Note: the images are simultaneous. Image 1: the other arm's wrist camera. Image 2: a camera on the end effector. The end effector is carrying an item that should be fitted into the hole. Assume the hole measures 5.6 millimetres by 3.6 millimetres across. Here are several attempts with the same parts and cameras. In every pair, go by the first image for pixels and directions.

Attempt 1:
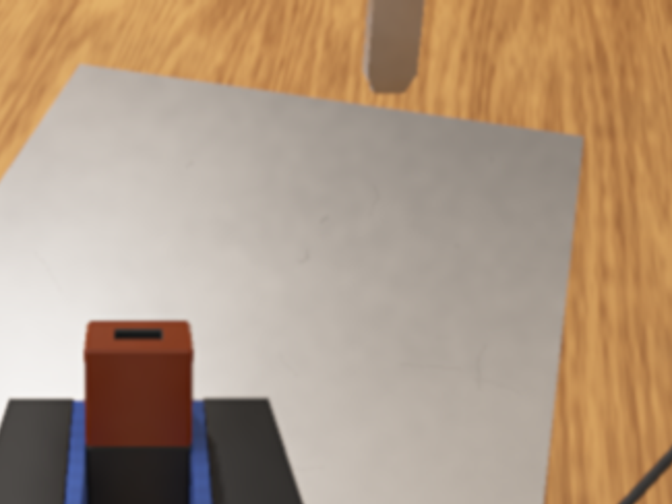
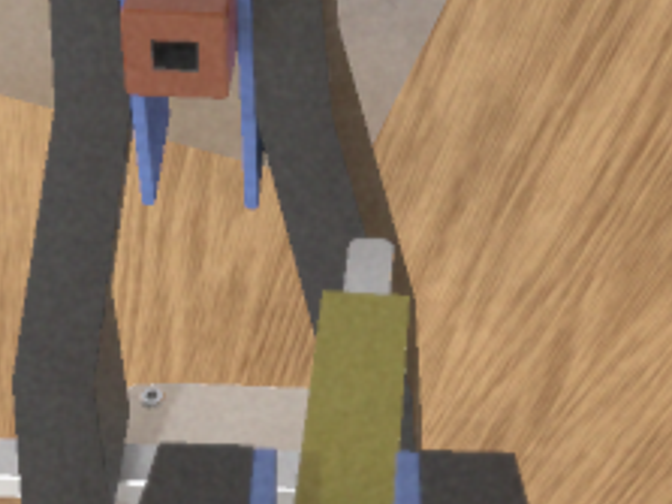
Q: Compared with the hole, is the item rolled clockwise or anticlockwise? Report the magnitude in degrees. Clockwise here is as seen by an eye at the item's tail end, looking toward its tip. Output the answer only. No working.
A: 0 degrees

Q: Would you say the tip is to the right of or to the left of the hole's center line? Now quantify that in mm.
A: Right, 26.9 mm

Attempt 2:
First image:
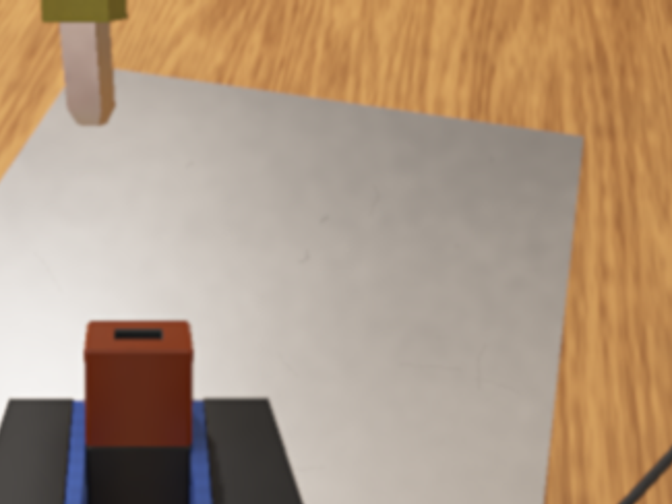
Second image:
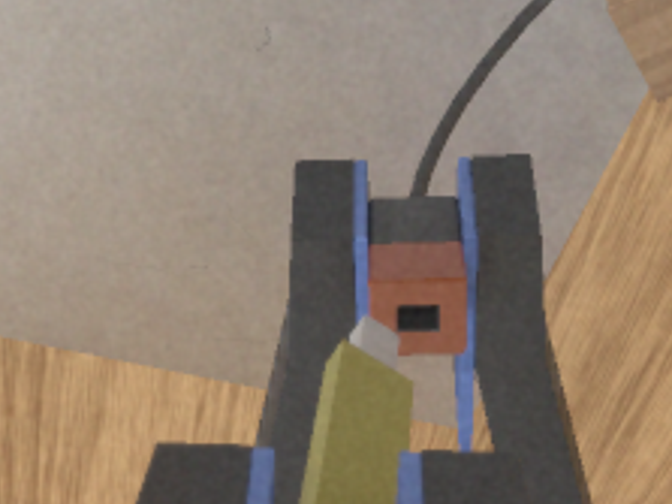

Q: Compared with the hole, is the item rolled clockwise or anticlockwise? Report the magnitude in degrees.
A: Clockwise, 34 degrees

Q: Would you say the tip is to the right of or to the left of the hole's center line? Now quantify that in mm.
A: Left, 5.4 mm
